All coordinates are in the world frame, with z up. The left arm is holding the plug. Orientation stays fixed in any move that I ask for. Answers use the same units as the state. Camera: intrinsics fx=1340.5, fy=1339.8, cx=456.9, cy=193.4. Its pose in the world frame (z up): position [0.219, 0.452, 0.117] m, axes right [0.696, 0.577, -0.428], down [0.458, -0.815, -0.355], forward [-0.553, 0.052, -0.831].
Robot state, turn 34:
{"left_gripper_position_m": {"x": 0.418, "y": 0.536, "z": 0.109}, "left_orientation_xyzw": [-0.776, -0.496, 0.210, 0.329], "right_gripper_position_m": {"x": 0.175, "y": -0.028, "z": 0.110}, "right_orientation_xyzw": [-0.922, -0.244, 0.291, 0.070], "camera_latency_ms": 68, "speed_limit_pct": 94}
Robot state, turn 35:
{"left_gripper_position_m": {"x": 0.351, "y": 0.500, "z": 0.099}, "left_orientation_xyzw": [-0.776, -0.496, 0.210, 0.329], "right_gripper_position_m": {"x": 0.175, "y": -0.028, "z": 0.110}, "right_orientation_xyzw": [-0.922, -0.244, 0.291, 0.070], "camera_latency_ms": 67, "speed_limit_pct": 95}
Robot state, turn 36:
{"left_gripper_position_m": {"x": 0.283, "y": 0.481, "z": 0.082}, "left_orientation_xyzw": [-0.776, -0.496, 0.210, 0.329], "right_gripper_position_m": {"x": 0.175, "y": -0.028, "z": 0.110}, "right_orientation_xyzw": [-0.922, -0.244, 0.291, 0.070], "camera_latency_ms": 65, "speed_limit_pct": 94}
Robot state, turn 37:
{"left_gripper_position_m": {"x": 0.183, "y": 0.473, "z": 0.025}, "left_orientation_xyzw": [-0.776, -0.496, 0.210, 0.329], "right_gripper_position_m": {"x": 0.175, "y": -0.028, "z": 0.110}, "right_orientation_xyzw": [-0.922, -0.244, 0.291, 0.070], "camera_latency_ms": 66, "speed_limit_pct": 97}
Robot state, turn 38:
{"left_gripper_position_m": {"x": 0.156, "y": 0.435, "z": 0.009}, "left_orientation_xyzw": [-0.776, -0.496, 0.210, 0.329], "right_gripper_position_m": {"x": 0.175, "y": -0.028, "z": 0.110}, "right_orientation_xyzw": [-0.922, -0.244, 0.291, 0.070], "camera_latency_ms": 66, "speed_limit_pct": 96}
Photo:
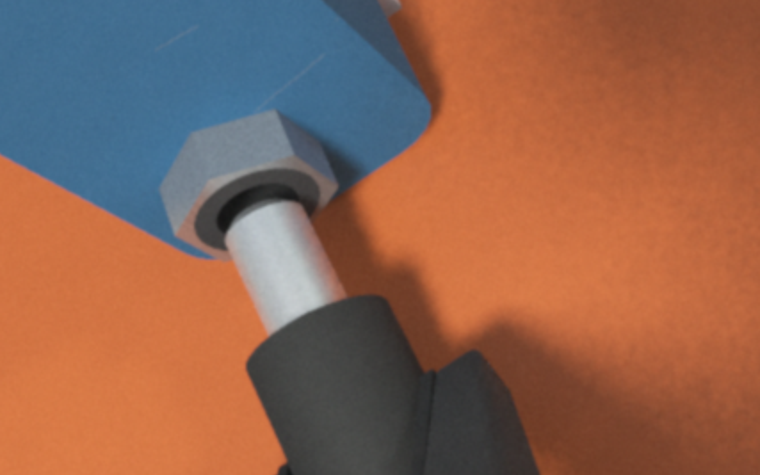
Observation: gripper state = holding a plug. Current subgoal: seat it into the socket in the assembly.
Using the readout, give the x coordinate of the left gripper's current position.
0.156 m
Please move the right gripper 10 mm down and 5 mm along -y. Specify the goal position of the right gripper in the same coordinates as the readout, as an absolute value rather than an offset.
{"x": 0.175, "y": -0.033, "z": 0.100}
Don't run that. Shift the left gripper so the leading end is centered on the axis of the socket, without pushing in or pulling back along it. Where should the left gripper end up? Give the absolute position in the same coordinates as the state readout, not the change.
{"x": 0.156, "y": 0.435, "z": 0.009}
